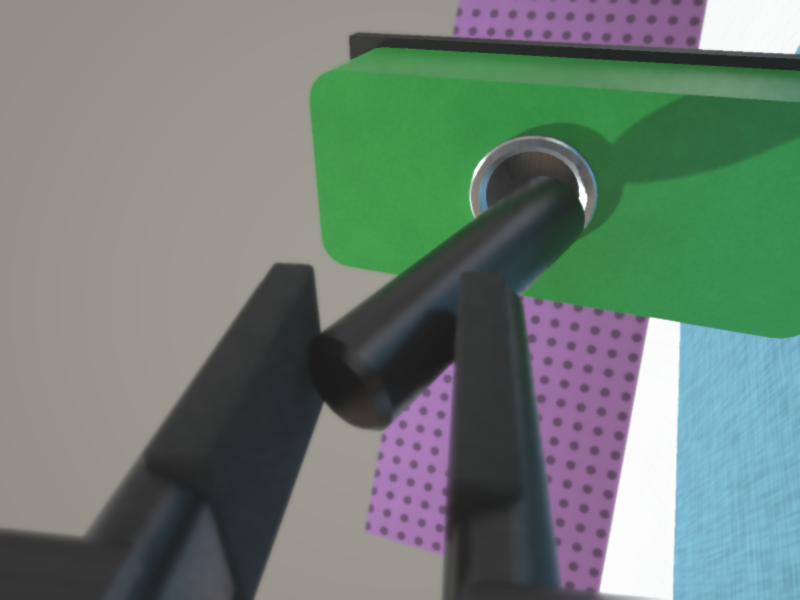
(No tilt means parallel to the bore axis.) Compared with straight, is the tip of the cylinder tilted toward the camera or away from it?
The tip is tilted 7° toward the camera.

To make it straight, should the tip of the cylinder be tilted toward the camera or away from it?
The tip should be tilted 7° away from the camera.

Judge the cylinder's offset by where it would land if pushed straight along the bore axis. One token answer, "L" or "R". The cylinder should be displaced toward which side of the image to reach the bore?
L

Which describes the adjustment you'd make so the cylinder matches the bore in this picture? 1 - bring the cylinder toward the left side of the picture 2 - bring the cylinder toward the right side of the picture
1

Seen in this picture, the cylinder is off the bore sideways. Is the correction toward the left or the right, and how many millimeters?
Toward the left, 4.1 mm

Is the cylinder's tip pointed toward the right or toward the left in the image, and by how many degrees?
Toward the right, 21°
